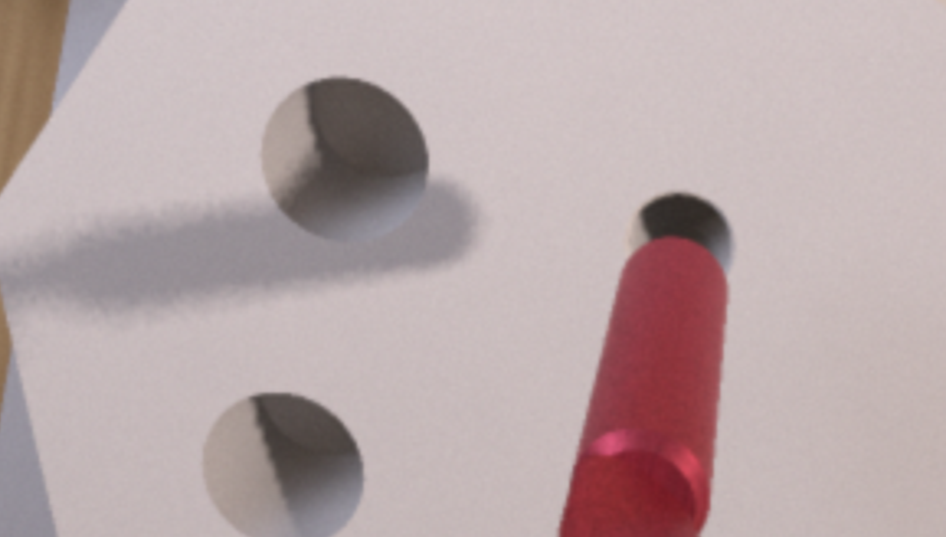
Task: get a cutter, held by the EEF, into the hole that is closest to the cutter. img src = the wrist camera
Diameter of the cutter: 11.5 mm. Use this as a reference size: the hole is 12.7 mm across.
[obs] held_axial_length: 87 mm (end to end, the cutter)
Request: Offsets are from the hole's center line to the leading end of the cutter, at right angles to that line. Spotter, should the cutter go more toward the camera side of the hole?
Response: No
